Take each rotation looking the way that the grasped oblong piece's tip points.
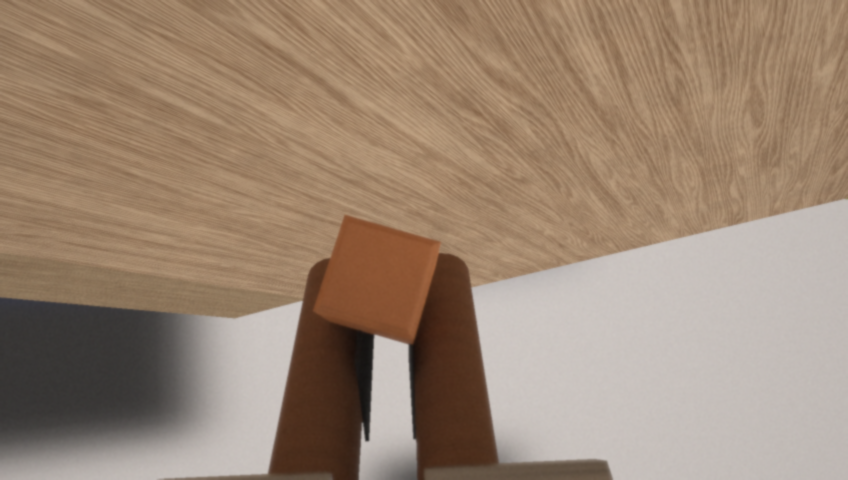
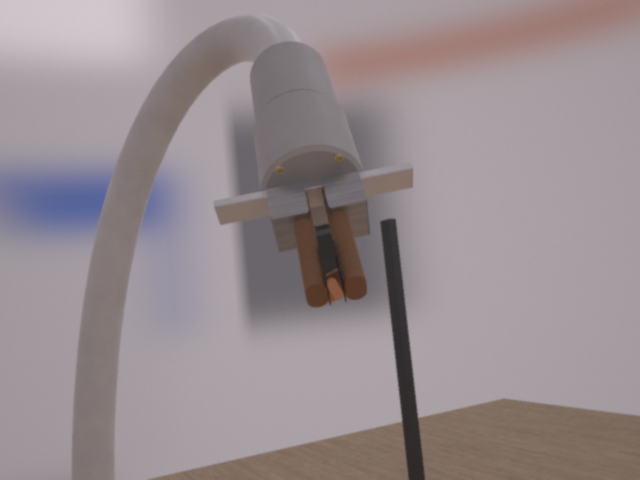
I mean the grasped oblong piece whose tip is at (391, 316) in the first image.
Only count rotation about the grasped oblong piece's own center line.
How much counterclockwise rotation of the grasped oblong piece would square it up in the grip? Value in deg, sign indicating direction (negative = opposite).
18
